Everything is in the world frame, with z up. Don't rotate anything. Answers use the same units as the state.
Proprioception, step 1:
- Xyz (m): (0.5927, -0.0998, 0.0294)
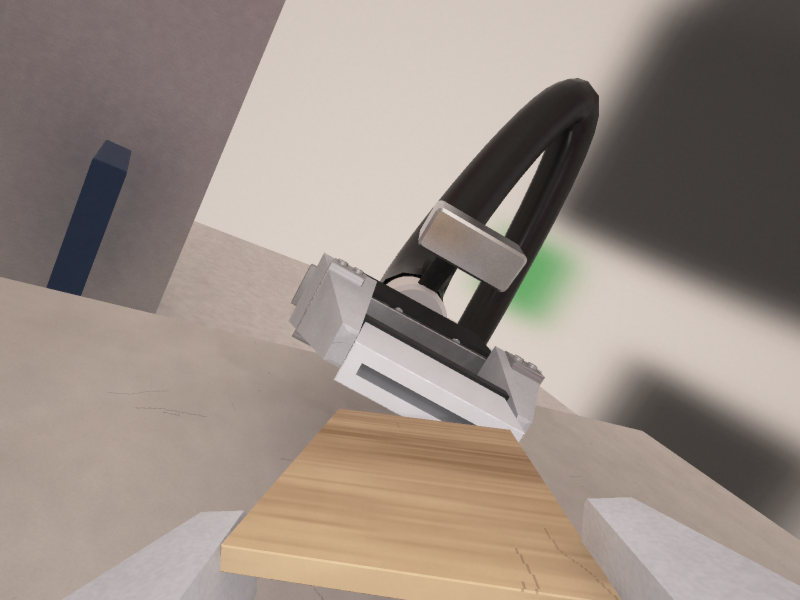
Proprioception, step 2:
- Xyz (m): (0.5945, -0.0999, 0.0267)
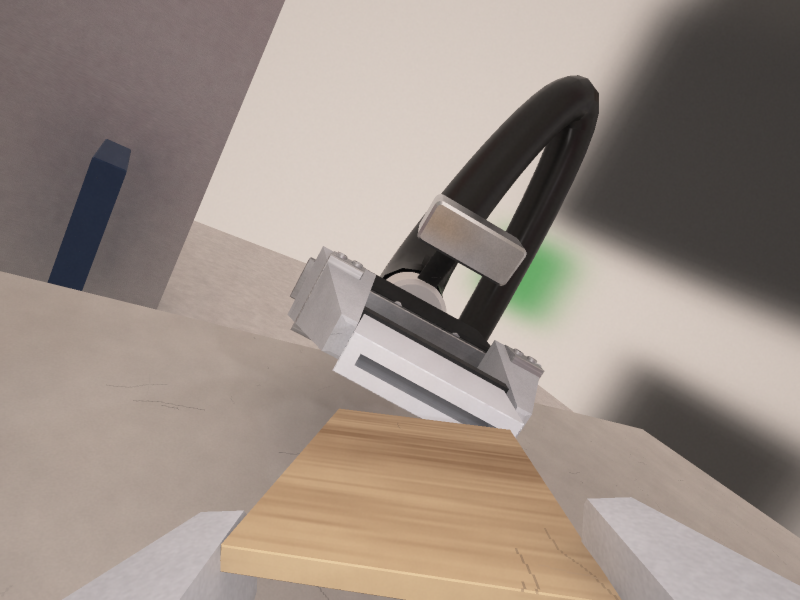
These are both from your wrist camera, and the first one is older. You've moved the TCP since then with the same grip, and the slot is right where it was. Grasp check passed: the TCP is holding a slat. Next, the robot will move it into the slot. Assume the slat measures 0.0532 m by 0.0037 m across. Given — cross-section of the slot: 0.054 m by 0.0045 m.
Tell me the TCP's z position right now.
0.0267 m
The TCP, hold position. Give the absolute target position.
(0.5945, -0.0999, 0.0267)
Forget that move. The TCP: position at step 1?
(0.5927, -0.0998, 0.0294)
